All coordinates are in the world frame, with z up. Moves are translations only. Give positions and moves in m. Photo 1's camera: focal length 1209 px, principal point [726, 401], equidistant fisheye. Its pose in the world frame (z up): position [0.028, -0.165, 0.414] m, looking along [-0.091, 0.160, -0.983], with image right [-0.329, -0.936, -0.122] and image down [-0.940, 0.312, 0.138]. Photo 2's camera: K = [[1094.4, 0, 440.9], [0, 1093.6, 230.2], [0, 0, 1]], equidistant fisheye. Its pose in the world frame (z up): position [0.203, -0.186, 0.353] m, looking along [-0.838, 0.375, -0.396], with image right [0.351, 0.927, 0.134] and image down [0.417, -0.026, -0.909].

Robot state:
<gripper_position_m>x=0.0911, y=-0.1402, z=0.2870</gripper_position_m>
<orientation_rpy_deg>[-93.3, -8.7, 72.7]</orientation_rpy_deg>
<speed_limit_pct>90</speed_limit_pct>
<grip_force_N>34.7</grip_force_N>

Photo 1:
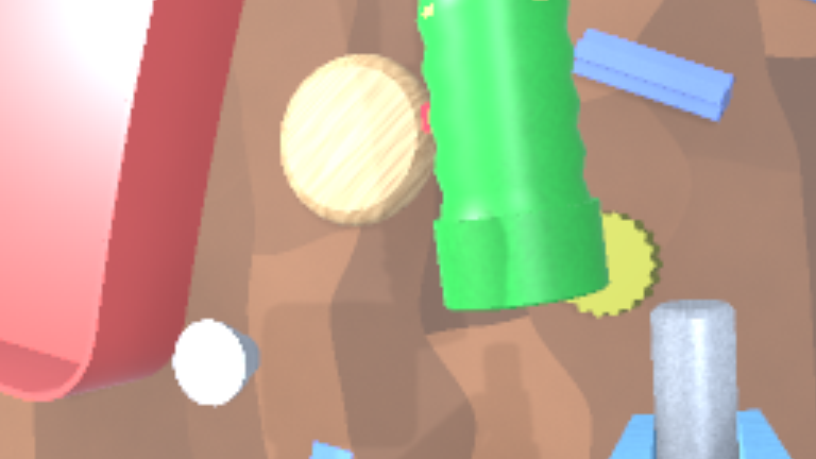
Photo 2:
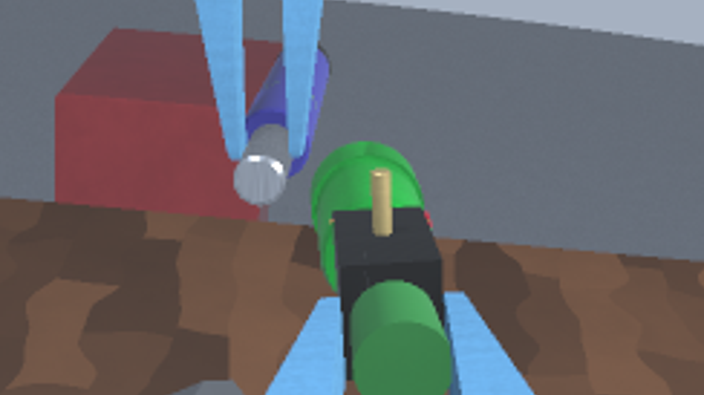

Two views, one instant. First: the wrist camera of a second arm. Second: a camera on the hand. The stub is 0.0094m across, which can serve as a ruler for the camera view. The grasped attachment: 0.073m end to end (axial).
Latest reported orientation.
[-93.3, -8.7, 72.7]

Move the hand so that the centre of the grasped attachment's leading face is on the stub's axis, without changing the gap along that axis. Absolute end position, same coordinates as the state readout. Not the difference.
x=0.0852, y=-0.1582, z=0.2867
